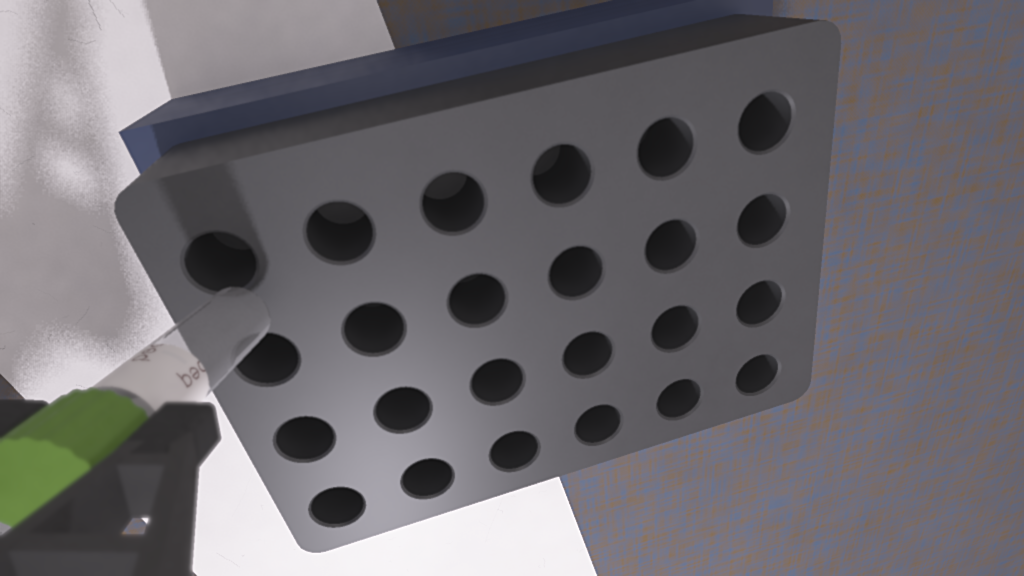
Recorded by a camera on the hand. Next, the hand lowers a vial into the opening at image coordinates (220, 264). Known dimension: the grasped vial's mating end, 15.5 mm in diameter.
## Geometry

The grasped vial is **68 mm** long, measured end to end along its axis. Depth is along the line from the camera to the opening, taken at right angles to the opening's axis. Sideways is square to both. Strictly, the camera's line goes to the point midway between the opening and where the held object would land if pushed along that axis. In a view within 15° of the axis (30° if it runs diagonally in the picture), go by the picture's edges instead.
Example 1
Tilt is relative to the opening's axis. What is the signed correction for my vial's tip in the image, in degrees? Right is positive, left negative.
-15.3°

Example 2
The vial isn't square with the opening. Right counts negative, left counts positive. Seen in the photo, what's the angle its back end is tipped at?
15.3°

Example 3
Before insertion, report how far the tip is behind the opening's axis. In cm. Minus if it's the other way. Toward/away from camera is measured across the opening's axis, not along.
0.79

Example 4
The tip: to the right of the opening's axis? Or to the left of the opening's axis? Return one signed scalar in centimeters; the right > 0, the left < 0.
0.90

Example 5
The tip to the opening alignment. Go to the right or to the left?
Left
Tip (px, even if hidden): (241, 314)
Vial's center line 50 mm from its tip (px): (117, 425)
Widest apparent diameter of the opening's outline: 73 px
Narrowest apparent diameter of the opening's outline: 59 px
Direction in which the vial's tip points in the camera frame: [0.01, -0.35, 0.94]
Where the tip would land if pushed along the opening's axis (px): (246, 301)
